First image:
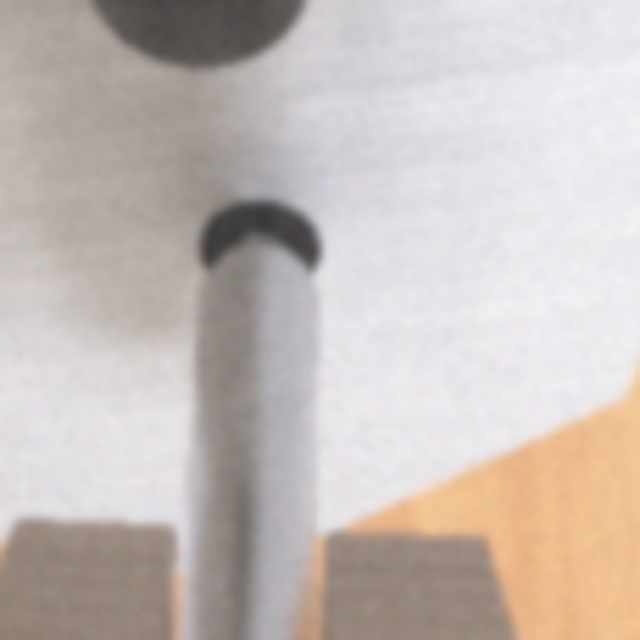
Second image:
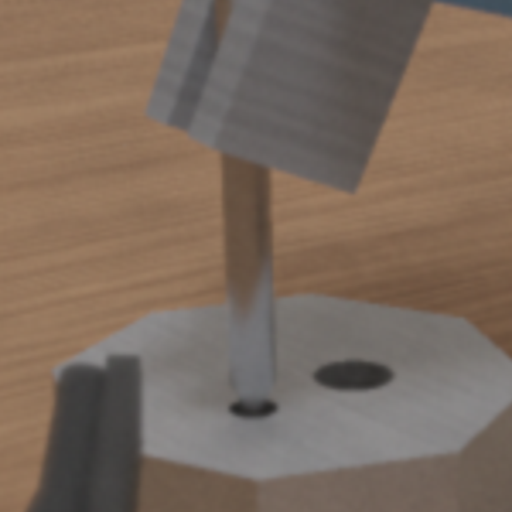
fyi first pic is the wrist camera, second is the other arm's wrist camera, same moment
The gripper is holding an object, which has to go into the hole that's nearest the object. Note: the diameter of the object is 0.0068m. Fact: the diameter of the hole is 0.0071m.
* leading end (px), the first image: (259, 250)
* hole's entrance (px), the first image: (260, 248)
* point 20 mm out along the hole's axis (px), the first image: (251, 508)
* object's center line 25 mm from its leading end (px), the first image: (248, 584)
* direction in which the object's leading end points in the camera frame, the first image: [0.03, -0.45, 0.89]
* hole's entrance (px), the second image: (253, 408)
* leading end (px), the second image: (253, 407)
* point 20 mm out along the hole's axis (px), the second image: (249, 274)
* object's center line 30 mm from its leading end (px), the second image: (246, 204)
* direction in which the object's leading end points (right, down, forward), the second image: [0.04, 0.95, 0.31]
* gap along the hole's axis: 0.1 mm
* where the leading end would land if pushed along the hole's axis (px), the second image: (253, 408)
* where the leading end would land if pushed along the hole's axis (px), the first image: (260, 248)

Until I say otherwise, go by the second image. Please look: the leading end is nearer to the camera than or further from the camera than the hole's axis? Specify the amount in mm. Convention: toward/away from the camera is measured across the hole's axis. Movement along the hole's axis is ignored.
0.0 mm

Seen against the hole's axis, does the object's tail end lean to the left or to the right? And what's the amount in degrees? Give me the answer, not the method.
0 degrees

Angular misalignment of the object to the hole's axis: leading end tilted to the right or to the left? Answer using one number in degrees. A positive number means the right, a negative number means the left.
0
